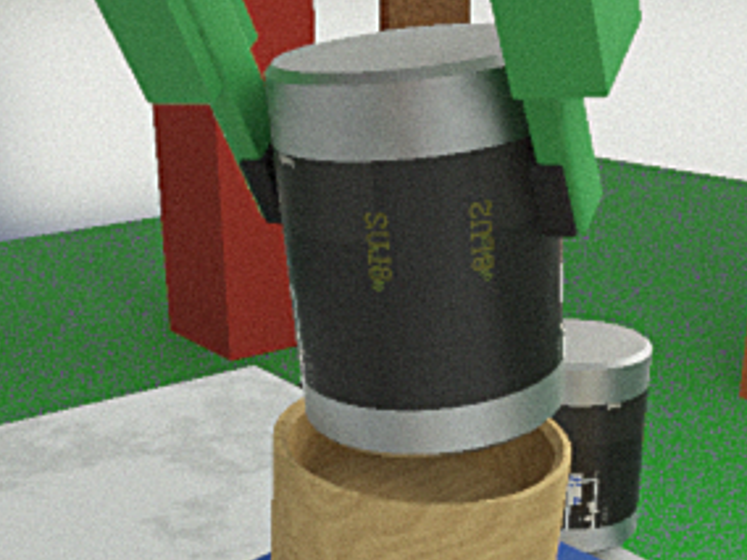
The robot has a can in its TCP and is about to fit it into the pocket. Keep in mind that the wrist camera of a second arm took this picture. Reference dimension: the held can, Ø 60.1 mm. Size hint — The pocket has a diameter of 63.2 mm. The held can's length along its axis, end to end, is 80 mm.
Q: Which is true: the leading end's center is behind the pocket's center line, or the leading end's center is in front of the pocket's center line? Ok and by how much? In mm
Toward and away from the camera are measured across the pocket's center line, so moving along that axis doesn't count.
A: 1 mm behind

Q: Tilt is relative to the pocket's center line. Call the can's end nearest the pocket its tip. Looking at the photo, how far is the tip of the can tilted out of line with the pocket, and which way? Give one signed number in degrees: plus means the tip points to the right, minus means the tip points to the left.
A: 8°

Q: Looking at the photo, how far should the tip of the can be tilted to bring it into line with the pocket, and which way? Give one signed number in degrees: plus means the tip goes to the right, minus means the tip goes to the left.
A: -8°

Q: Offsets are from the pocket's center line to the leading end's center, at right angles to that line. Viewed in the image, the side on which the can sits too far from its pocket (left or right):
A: Right

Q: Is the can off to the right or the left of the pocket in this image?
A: The right

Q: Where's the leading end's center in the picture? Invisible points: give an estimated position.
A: [433, 403]

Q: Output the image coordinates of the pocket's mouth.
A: [420, 435]

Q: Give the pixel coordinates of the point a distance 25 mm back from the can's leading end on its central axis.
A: [426, 302]

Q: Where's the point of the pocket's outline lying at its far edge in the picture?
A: [425, 383]

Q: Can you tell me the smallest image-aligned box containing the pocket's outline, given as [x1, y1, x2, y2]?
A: [288, 382, 555, 498]

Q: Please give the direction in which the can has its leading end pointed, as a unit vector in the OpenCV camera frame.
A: [0.11, 0.88, 0.45]

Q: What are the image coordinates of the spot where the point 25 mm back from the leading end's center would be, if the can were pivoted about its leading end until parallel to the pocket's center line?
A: [442, 302]

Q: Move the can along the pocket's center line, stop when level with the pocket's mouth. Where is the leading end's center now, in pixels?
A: [431, 433]
